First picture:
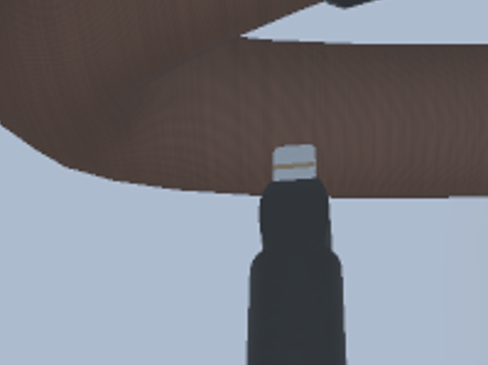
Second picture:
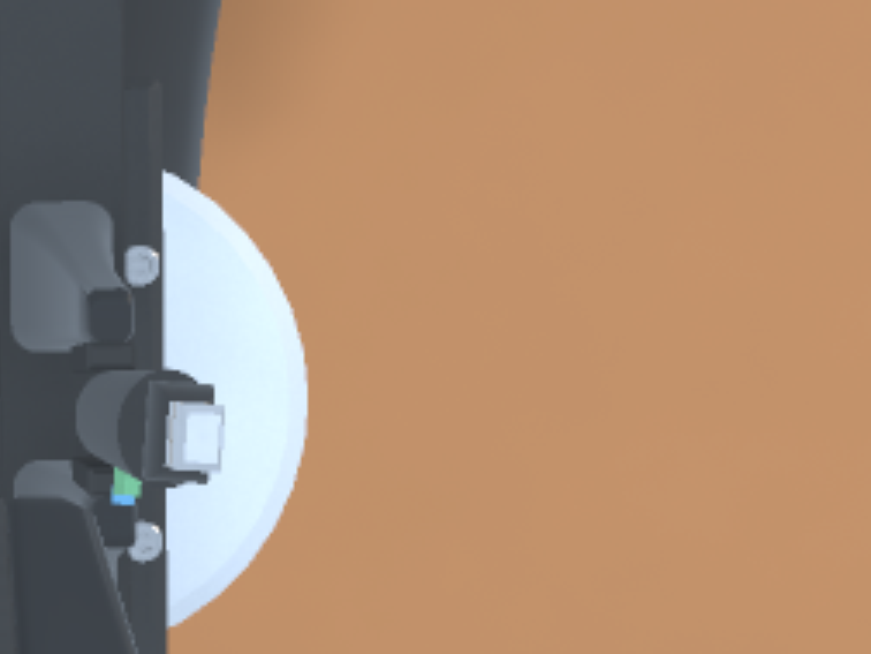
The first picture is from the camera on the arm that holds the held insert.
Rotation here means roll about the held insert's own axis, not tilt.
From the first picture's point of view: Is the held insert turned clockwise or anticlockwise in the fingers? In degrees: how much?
anticlockwise, 4.7°
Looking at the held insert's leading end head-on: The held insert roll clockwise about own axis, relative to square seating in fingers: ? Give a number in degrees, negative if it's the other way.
+4.7
